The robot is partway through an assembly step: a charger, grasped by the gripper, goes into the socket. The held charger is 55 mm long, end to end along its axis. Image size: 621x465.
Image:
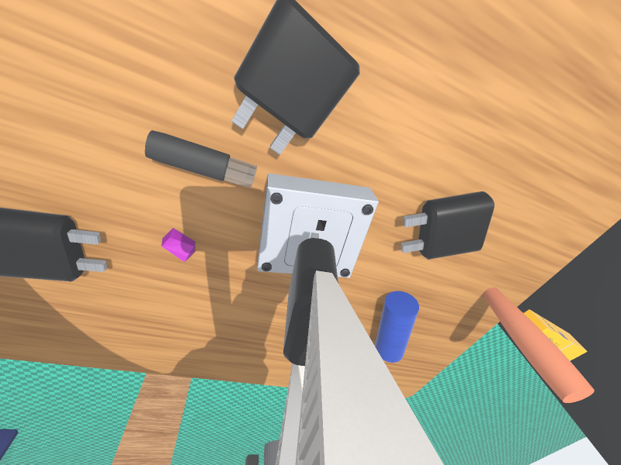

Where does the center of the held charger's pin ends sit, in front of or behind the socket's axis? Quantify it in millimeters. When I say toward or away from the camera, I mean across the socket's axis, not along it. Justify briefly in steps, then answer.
Tip at [310, 252], socket at [317, 240]
Gap along the axis ≈ 14.3 mm
Pushed straight in, it lands at [307, 238]
Its miss has a component of 4.1 px toward the viewer
Scale that way ≈ 1.31 px/mm
Offset = 4.1 / 1.31 = 3.1 mm
=> In front, 3.1 mm

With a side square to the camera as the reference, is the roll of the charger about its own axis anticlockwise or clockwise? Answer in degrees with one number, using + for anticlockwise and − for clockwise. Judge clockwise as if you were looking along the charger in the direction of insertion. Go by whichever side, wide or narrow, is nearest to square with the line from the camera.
-11

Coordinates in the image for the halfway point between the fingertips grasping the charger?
[310, 317]

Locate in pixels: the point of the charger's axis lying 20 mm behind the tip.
[310, 277]

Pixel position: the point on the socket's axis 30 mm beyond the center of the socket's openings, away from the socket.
[324, 274]

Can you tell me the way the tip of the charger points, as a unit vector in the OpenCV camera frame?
[0.00, -0.55, 0.83]

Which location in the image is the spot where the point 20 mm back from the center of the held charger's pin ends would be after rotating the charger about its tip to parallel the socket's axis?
[314, 277]
